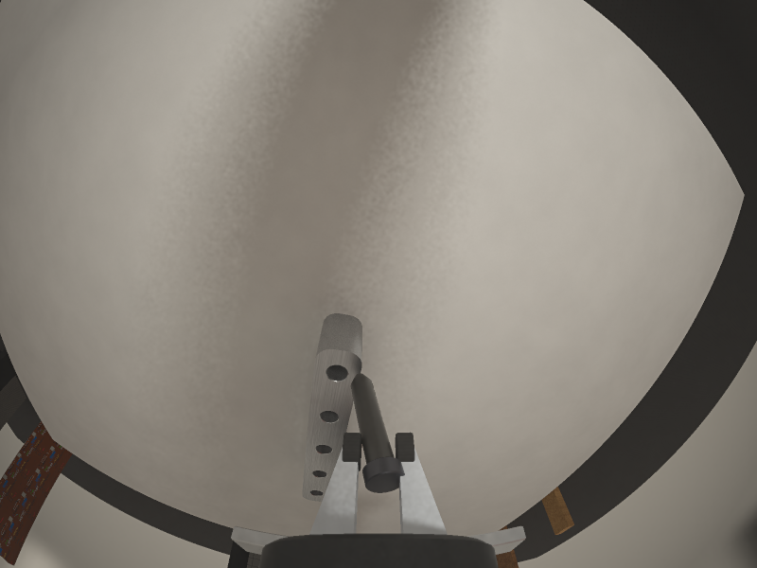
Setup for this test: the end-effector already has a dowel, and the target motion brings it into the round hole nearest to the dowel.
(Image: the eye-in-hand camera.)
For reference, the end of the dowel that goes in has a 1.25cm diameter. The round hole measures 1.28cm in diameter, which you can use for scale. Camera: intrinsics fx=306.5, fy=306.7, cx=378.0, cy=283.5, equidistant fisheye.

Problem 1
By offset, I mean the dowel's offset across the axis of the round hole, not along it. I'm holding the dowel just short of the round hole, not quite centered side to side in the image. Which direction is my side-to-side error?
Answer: Rightward.
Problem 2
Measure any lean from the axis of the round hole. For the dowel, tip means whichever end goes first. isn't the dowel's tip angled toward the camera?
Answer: no
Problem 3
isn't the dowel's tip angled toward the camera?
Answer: no
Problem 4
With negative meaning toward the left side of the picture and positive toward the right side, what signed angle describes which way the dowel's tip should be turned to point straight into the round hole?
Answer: +8°
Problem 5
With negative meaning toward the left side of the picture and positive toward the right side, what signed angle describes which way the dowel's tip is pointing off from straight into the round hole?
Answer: -8°
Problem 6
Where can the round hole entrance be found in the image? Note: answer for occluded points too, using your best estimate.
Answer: (337, 373)
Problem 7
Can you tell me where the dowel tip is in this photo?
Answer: (359, 377)
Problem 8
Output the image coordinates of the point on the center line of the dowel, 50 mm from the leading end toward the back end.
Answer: (375, 441)
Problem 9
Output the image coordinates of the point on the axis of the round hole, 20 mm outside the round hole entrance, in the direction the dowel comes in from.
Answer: (334, 397)
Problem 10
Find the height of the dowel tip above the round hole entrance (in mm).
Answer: 2.6 mm
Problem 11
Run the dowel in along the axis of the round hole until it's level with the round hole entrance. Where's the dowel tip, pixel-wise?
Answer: (359, 374)
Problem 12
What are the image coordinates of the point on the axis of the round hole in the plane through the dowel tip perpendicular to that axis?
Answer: (336, 376)
